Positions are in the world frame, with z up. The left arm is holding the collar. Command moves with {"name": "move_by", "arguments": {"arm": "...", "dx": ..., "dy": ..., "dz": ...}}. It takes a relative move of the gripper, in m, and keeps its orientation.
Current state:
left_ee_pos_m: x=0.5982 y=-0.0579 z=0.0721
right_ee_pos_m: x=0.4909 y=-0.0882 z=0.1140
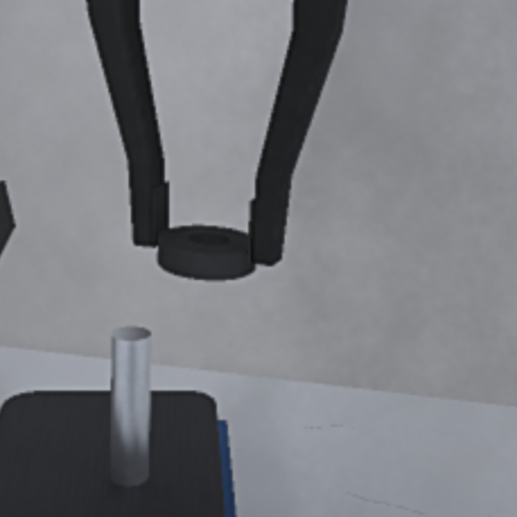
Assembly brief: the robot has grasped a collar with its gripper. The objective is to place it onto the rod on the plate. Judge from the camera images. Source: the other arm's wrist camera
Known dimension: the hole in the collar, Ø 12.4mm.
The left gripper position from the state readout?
x=0.5982 y=-0.0579 z=0.0721
